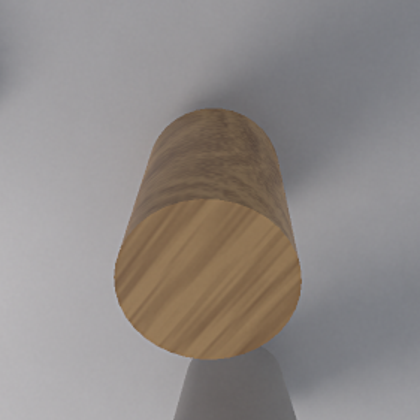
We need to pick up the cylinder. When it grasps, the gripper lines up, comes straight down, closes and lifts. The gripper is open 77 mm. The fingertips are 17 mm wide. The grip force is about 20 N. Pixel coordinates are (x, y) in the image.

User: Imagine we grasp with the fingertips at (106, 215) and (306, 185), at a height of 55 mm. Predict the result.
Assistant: It's held firmly, and lifts cleanly.
